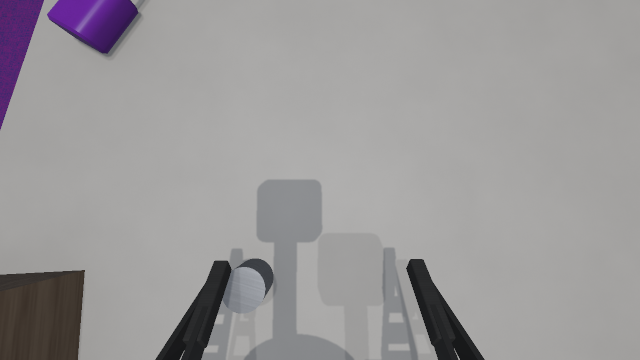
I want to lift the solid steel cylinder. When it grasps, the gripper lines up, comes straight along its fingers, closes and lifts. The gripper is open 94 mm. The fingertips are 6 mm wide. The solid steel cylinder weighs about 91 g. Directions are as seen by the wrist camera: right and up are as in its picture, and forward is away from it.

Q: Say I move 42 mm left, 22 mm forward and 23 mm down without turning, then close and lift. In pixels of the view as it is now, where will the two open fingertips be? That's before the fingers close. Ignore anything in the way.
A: (176, 289) and (327, 287)

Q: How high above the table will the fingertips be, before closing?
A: 9 mm

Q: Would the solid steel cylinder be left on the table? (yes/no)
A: no
